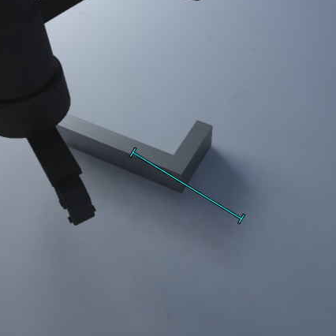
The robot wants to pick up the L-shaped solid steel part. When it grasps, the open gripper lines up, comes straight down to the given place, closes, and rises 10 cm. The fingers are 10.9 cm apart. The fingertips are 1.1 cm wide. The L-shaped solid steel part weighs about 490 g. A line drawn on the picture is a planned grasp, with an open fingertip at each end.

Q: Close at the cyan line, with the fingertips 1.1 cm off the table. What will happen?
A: A finger hits the L-shaped solid steel part on the way in.
